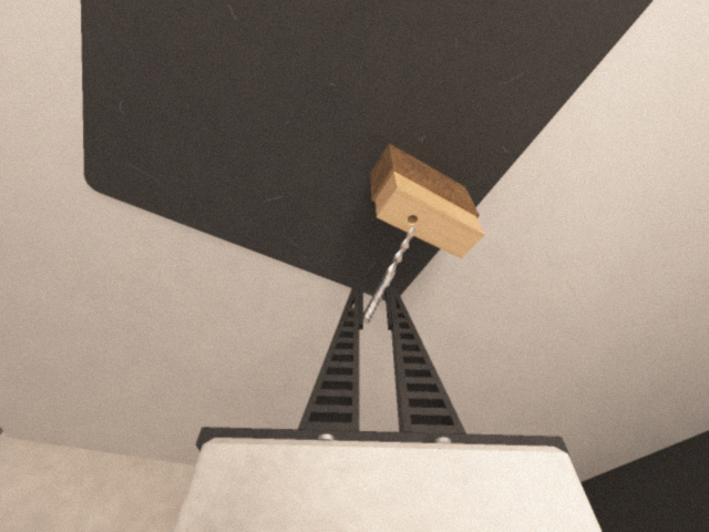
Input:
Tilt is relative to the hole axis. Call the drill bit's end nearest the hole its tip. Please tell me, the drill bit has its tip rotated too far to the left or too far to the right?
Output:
Too far to the right.
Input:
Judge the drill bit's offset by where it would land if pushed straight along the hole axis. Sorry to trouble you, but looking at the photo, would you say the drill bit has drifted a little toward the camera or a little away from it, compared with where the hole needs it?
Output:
away
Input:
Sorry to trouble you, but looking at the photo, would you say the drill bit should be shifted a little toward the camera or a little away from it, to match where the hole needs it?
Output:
toward
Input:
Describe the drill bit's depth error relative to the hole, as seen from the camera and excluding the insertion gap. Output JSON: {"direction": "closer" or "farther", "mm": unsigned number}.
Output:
{"direction": "farther", "mm": 2}
